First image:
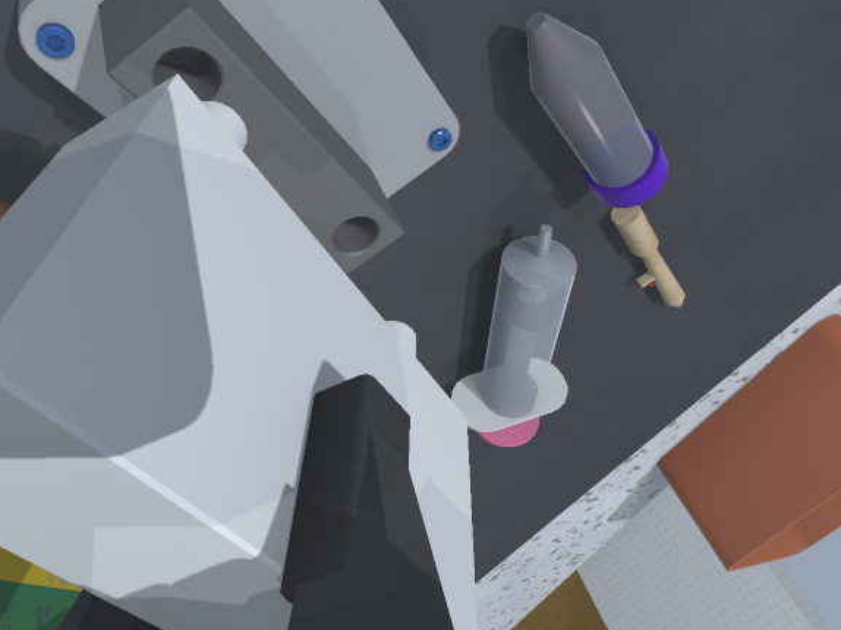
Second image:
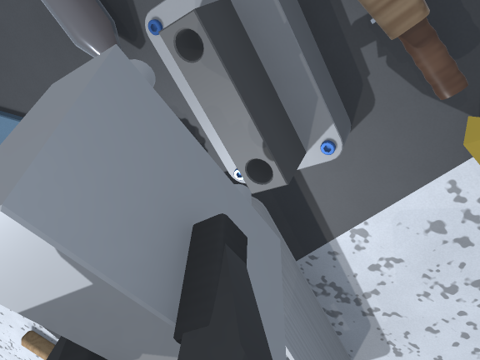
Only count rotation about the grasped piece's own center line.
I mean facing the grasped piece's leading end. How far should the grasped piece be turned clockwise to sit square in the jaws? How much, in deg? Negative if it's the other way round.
0.0
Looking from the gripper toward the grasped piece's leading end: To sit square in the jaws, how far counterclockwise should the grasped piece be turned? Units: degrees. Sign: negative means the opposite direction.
0.0
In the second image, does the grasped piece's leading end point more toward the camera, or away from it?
away
